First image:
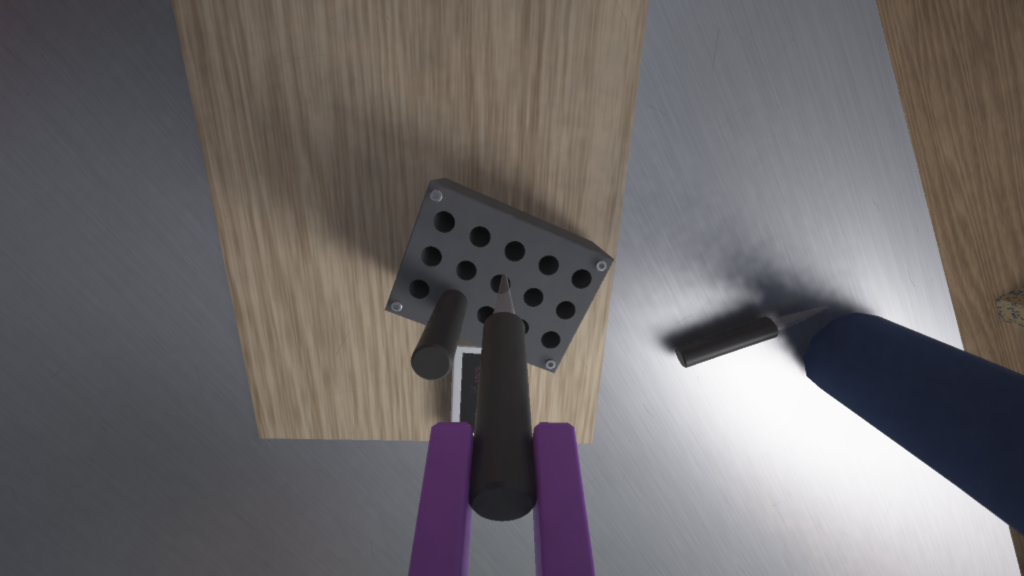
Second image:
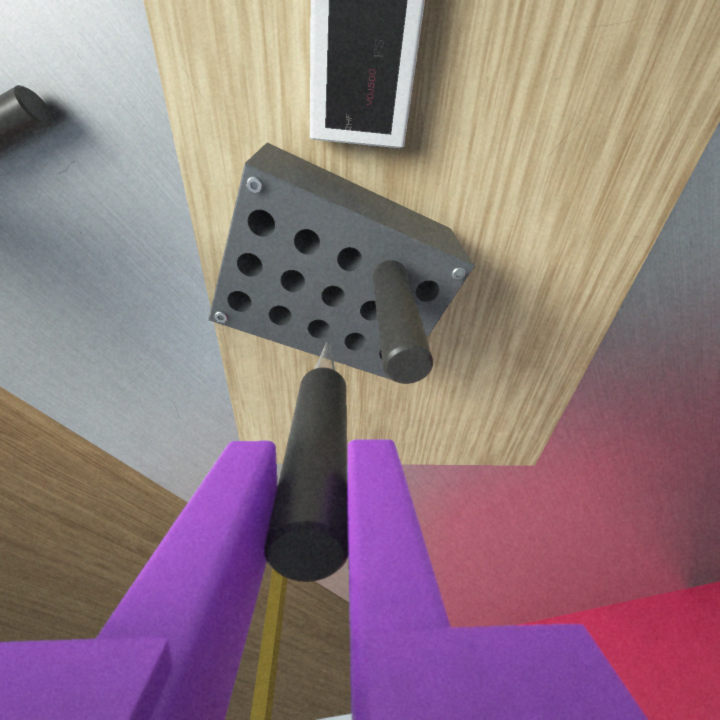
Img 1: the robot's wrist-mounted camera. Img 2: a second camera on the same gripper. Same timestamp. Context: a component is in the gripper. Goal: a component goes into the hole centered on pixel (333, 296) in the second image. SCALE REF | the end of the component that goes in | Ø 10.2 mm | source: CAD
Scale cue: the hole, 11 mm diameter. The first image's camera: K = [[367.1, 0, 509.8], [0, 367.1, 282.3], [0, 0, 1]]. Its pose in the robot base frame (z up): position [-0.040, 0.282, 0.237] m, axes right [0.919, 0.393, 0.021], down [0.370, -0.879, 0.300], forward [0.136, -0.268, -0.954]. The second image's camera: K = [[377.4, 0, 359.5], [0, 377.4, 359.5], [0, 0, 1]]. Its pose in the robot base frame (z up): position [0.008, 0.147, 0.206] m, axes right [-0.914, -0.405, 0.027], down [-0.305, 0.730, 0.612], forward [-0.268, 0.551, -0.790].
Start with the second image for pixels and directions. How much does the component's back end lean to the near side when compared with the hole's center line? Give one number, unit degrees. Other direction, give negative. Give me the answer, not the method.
+13

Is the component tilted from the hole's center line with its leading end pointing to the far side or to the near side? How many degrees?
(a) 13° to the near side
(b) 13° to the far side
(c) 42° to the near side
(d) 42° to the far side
b

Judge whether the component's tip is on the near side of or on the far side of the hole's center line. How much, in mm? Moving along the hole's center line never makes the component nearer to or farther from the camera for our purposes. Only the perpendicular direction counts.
11.2 mm to the far side

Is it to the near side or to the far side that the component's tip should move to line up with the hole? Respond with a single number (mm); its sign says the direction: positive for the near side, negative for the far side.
+11.2
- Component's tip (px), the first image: (504, 276)
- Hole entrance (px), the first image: (500, 284)
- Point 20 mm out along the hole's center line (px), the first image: (500, 296)
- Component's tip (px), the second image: (327, 344)
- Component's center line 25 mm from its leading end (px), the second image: (325, 369)
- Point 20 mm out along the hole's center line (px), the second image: (332, 319)
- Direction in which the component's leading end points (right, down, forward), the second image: [-0.04, -0.41, 0.91]
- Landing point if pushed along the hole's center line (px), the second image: (329, 317)
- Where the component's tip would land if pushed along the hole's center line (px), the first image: (504, 263)
